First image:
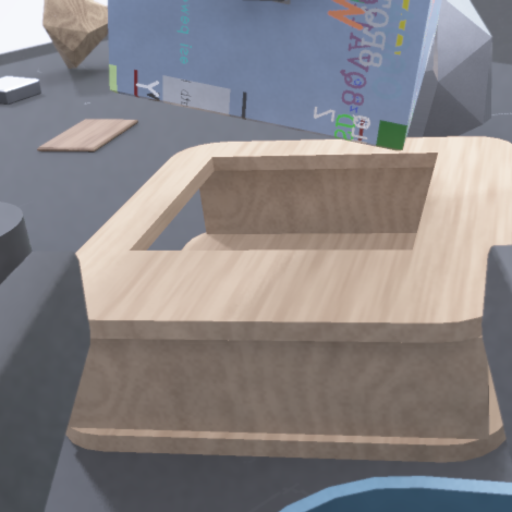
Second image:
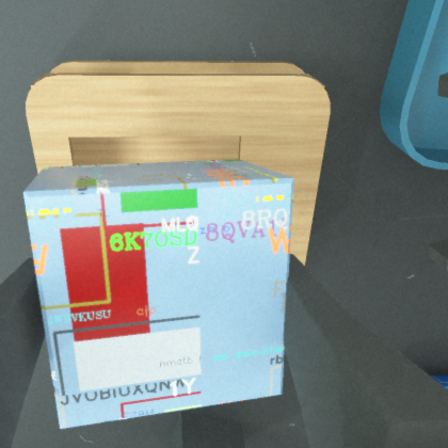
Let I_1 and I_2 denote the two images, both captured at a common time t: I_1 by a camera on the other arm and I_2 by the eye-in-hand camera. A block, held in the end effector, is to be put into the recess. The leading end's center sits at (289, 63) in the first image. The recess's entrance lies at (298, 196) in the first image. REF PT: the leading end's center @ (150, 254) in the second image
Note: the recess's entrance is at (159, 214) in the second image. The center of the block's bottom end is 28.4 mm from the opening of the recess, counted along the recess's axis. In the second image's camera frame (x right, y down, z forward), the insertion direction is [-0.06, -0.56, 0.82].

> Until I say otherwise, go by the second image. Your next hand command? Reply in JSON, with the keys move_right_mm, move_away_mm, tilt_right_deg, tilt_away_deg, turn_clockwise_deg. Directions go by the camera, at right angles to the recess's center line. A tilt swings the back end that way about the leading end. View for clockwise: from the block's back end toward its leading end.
{"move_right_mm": 2.1, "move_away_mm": 0.4, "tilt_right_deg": -8, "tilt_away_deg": 15, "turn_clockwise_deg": 0}
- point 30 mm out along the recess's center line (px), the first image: (283, 58)
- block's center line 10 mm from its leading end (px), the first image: (293, 16)
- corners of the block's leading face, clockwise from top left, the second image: (48, 170), (234, 162), (232, 322), (71, 341)
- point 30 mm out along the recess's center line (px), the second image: (157, 258)
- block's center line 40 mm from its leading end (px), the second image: (171, 306)
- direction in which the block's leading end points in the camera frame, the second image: [-0.22, -0.34, 0.91]
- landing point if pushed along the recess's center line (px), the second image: (153, 213)
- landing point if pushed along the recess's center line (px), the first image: (303, 193)
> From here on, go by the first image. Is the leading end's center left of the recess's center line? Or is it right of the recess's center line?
right
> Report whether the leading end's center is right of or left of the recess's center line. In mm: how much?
right, 1.1 mm
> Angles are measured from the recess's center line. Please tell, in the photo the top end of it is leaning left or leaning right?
right
